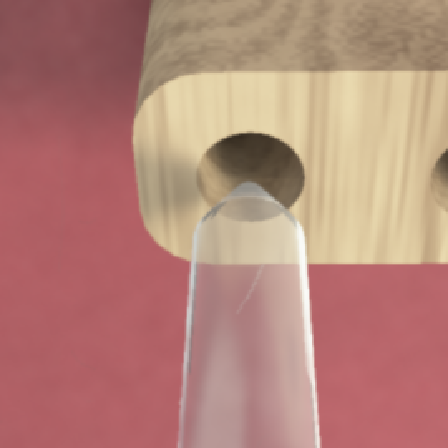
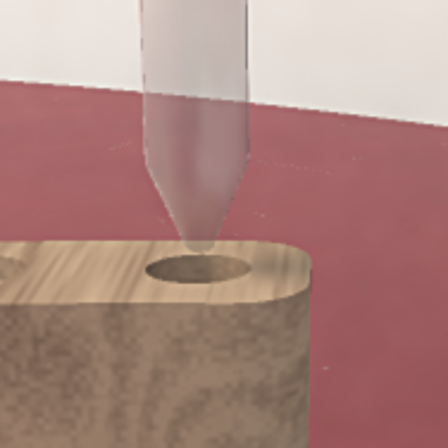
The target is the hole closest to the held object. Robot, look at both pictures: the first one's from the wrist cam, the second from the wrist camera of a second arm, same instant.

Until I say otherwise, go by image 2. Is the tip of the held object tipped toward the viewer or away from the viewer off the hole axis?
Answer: Away
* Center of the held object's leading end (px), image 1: (248, 193)
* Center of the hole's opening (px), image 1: (250, 178)
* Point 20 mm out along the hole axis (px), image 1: (249, 264)
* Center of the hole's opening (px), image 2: (198, 268)
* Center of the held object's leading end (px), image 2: (199, 247)
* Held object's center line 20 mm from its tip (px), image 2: (196, 122)
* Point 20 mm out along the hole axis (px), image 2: (196, 141)
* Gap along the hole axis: 3.2 mm
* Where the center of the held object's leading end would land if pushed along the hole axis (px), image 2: (200, 267)
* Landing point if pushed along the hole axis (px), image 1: (248, 180)
